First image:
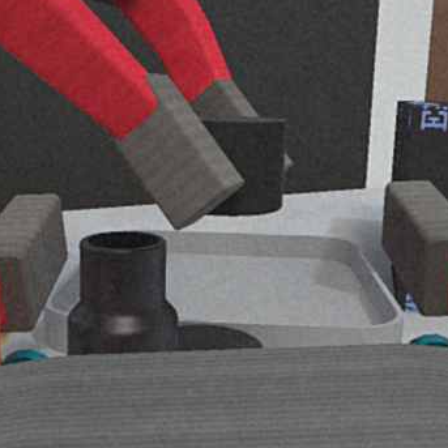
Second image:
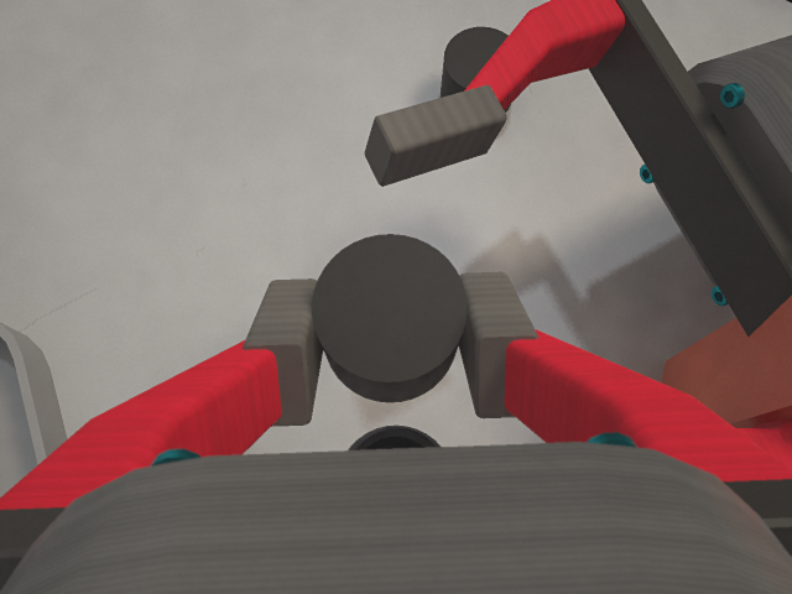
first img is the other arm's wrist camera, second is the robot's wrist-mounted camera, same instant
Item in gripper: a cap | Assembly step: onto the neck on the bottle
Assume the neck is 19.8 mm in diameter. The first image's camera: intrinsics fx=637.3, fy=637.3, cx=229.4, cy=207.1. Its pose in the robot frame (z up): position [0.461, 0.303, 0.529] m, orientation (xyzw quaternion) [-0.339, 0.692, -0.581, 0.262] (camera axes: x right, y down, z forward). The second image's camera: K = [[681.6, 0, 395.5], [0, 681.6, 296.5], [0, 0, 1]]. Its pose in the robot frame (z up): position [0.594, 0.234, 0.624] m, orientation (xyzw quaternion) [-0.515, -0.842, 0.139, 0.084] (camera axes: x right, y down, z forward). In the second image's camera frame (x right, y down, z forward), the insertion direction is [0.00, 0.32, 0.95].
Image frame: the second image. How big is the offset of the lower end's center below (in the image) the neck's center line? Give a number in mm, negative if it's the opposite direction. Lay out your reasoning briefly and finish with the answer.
Lower end at (390, 336), neck at (395, 480)
Gap along the axis ≈ 10.6 mm
Pushed straight on, it lands at (391, 350)
Its miss has a component of 129.9 px toward the top of the picture
Scale that way ≈ 5.22 px/mm
Offset = 129.9 / 5.22 = 24.9 mm
Answer: -24.9
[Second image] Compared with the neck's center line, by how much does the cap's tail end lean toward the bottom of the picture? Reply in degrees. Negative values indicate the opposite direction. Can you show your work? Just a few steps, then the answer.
Lower end at (390, 336)
10 mm back along its center line: (390, 320)
If it were straight, that would be at (390, 320)
The difference has a component of 0.0 px toward the bottom of the picture
At about 5.67 px/mm, that's 0.0 / 5.67 = 0.0 mm
Its tail end leans asin(0.0 / 10) = 0° that way
Answer: 0
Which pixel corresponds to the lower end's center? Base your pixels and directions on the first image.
(224, 205)
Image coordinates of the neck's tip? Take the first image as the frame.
(123, 240)
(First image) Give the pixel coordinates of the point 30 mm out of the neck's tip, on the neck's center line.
(123, 108)
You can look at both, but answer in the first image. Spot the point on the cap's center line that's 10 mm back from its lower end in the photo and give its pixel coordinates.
(226, 158)
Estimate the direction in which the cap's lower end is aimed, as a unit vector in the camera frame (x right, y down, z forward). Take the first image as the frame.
[-0.03, 0.98, 0.19]
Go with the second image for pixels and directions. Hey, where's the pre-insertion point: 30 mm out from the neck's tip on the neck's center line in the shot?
(395, 467)
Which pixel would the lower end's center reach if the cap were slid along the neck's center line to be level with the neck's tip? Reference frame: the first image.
(223, 253)
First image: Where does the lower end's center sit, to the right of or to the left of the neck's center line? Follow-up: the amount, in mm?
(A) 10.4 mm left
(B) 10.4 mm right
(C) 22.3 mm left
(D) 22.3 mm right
D
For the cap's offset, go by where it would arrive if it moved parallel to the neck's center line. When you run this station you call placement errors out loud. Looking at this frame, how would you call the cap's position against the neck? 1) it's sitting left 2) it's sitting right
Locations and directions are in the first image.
2
